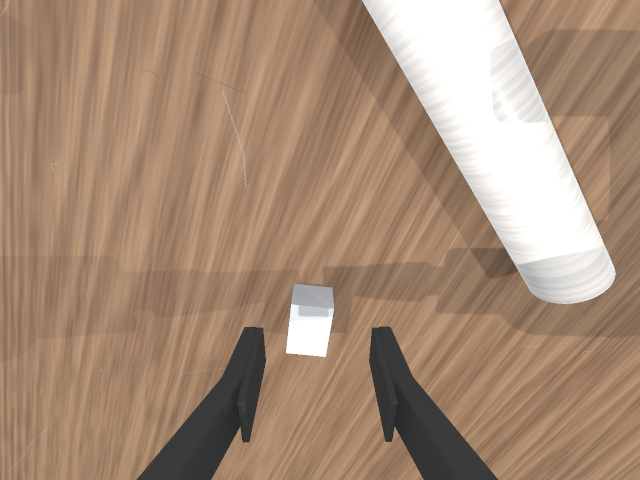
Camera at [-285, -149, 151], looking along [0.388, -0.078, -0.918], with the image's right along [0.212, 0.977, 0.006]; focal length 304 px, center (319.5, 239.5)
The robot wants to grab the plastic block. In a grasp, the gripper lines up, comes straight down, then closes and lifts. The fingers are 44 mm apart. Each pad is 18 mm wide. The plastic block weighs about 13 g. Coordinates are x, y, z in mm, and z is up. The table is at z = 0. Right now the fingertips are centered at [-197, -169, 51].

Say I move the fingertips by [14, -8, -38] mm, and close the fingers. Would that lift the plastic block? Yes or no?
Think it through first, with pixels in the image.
Open fingertips: [269, 317] and [349, 317]
Their height above the table: 13 mm
Way in: clear.
The fingers overlap it by 7 mm from their tips.
Width at the pads: 24 mm
Once gripped, the pads press on it head-on.
Weight: about 13 g
Center of mass: [309, 319], 4 mm horizontally from the middle of where it's gripped
The pads can hold that.
Answer: Yes

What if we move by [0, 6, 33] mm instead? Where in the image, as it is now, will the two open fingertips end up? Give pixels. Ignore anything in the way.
[265, 416] and [405, 416]

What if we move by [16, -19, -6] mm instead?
[237, 368] and [333, 367]

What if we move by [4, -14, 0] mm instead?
[234, 356] and [337, 356]
